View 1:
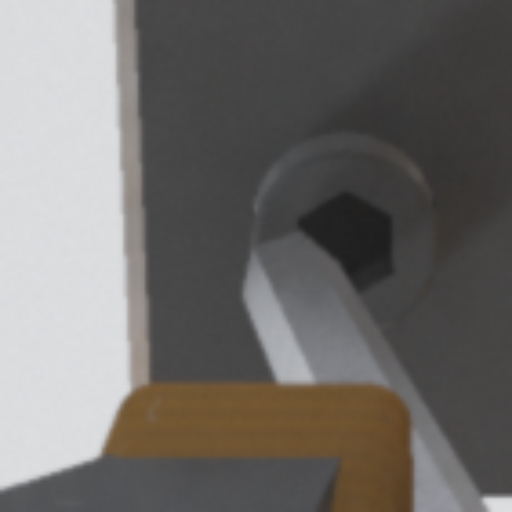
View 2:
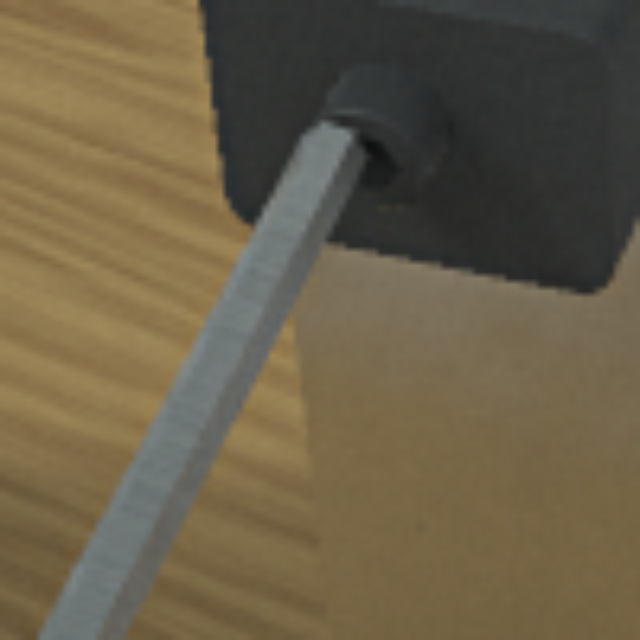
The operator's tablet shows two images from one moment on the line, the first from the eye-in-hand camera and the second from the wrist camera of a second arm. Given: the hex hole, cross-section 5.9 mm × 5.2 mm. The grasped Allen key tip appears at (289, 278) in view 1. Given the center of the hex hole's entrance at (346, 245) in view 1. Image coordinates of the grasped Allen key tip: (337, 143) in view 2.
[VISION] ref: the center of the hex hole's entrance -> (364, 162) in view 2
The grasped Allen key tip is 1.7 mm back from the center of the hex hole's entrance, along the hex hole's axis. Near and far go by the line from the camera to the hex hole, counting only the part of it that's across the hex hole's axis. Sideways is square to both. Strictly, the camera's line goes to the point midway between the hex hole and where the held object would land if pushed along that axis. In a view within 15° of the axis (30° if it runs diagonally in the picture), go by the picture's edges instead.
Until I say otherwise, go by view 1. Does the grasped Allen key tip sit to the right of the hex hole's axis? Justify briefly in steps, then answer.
Tip at (289, 278), hex hole at (346, 245)
Gap along the axis ≈ 1.7 mm
Pushed straight in, it lands at (290, 271)
Its miss has a component of 57.1 px to the left
Scale that way ≈ 18.96 px/mm
Offset = 57.1 / 18.96 = 3.0 mm
Answer: No
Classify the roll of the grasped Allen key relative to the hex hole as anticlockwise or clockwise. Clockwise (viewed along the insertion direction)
Clockwise
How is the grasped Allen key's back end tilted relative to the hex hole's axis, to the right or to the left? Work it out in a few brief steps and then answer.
Tip at (289, 278)
20 mm back along its center line: (334, 366)
If it were straight, that would be at (287, 367)
The difference has a component of 47.6 px to the right
At about 22.39 px/mm, that's 47.6 / 22.39 = 2.1 mm
Its back end leans asin(2.1 / 20) = 6° that way, so its tip points to the left
Answer: Right
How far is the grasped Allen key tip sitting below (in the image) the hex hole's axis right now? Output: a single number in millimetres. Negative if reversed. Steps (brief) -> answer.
Tip at (289, 278), hex hole at (346, 245)
Gap along the axis ≈ 1.7 mm
Pushed straight in, it lands at (290, 271)
Its miss has a component of 24.9 px toward the bottom of the picture
Scale that way ≈ 18.6 px/mm
Offset = 24.9 / 18.6 = 1.3 mm
Answer: +1.3
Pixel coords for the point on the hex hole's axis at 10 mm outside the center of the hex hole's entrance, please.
(349, 283)
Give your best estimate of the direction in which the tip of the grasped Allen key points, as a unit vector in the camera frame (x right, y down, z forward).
[-0.20, -0.27, 0.94]
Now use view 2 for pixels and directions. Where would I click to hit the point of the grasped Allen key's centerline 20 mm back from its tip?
(239, 332)
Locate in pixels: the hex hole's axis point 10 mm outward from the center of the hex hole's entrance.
(317, 244)
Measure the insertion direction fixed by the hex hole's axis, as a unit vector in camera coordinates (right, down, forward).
[0.37, -0.54, 0.76]
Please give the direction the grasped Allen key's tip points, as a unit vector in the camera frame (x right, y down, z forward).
[0.36, -0.62, 0.70]
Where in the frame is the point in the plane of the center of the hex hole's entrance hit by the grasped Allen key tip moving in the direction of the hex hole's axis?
(345, 129)
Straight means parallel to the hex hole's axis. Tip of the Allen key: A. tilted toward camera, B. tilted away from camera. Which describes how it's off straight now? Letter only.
A
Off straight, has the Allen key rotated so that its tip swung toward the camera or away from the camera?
Toward the camera
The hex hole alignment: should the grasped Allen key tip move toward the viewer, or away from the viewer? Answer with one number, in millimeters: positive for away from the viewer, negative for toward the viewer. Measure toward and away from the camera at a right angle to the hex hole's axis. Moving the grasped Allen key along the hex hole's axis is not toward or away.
+2.1
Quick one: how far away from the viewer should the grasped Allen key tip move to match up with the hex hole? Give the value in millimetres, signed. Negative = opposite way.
+2.1
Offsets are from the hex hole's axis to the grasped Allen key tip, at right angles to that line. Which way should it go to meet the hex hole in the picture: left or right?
Right
